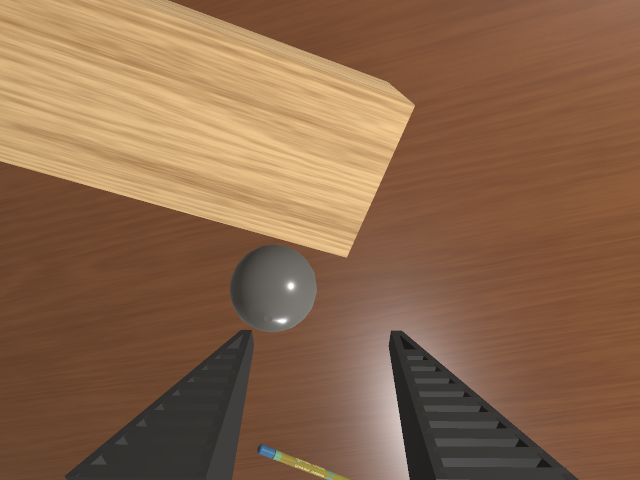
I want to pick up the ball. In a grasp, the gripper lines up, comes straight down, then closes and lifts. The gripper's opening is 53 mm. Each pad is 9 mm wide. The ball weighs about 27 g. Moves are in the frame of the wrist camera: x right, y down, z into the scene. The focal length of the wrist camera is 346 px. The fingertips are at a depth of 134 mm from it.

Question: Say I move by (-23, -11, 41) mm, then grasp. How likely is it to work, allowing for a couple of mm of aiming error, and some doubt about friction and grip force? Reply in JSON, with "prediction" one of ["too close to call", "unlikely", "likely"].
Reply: {"prediction": "likely"}

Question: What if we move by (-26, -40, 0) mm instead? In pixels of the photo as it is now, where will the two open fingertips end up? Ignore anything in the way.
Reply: (185, 233) and (321, 234)

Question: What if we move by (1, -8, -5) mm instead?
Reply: (252, 321) and (394, 321)

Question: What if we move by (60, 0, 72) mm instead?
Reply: (377, 303) and (466, 304)
